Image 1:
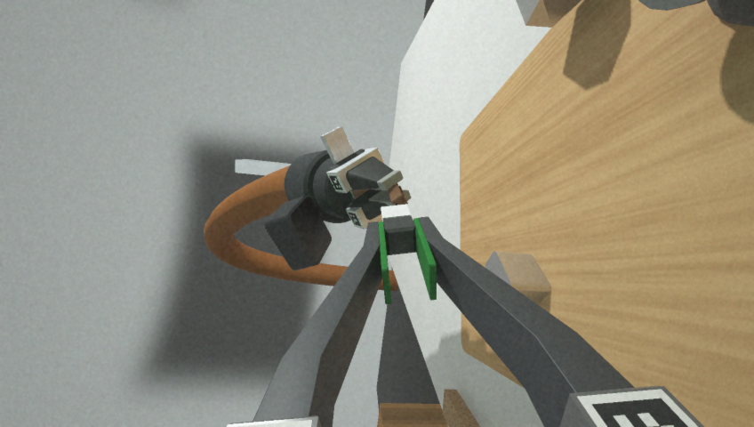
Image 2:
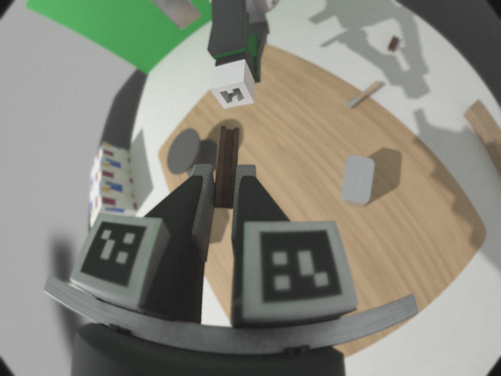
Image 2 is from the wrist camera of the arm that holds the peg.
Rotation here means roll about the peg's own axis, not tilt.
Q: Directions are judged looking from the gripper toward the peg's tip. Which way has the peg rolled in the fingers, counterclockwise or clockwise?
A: clockwise
